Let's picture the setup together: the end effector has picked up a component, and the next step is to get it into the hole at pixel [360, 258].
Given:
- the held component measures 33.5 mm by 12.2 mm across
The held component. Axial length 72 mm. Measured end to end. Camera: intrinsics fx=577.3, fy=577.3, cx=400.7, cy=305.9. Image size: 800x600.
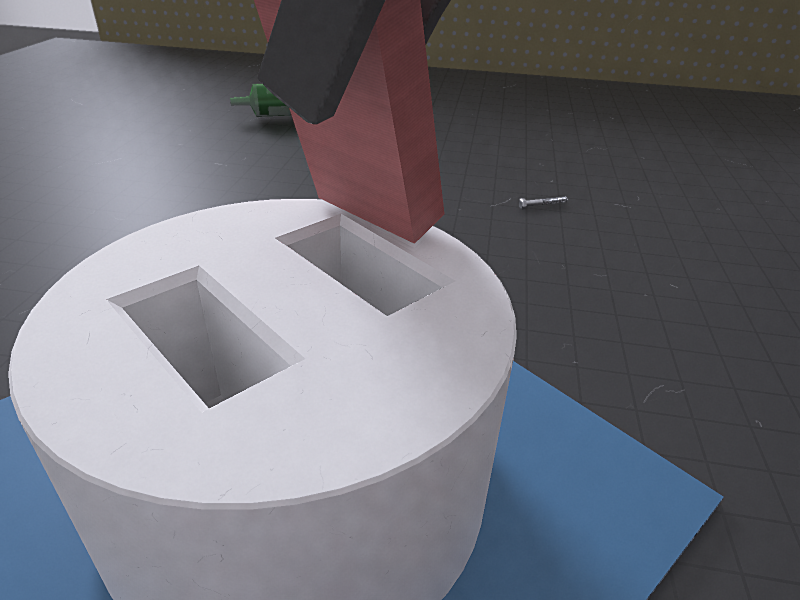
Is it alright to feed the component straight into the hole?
No. Swing the component's tail end 11° to the right and 14° further from the camera, pivoting on its leading end. Turn it 7° clockwise, as seen from its tail end. Move the component 4.6 mm to the left and 21.3 mm nearer to the camera. Then slide it straight in.
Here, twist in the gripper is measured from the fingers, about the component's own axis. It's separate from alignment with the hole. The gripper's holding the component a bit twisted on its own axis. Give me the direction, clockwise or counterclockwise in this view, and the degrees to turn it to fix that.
Counterclockwise, 12°
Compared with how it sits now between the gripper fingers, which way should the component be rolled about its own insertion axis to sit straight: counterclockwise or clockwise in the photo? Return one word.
counterclockwise
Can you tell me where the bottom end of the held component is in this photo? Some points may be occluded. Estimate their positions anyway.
[379, 205]
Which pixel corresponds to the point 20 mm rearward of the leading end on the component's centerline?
[364, 141]
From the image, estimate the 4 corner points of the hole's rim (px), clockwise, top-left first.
[285, 238], [339, 218], [443, 280], [387, 308]
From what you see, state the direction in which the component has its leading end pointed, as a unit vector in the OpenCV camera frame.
[0.14, 0.62, 0.77]
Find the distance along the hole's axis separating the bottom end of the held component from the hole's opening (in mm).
3.1
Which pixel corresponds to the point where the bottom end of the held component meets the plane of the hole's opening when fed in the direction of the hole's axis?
[379, 216]
